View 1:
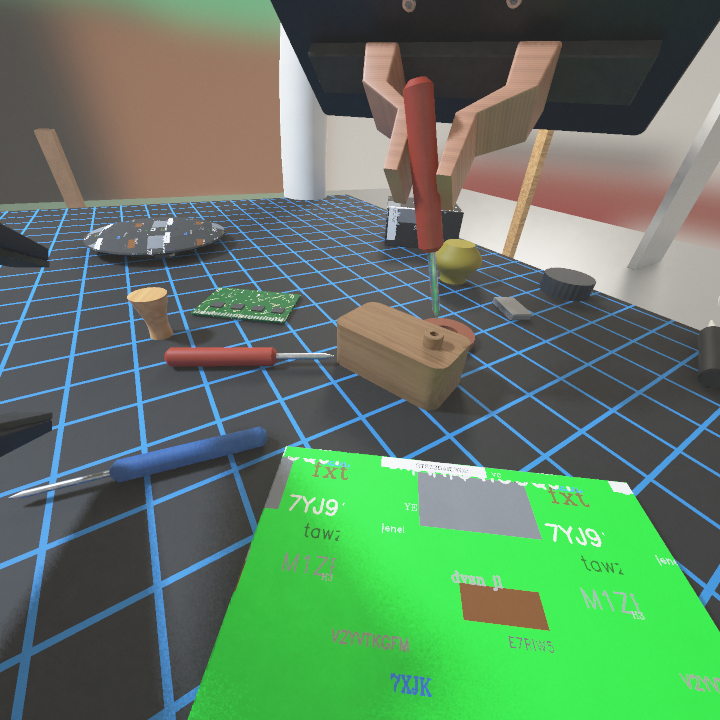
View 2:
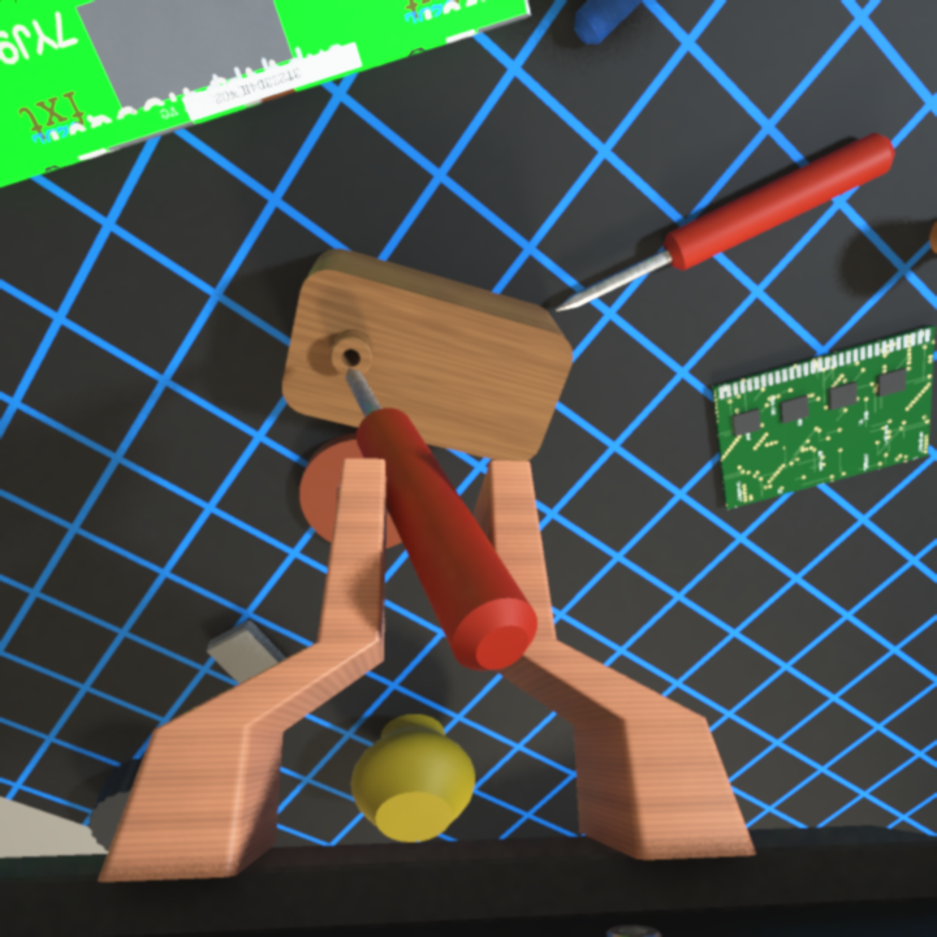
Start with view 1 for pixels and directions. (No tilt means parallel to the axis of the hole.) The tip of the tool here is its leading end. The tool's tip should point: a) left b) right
a
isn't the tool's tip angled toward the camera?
yes
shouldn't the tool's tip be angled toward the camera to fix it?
no
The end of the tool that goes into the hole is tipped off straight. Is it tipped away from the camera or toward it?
toward
